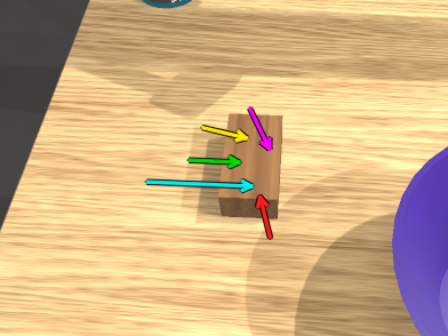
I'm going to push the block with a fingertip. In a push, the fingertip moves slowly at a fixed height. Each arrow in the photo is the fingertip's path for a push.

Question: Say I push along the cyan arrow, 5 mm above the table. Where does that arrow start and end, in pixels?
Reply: From [147, 181] to [251, 186]

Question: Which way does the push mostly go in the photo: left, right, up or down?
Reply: right

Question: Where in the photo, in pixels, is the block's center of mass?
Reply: [252, 165]

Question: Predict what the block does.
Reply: It slides, and turns counterclockwise by about 35° (seen from above).
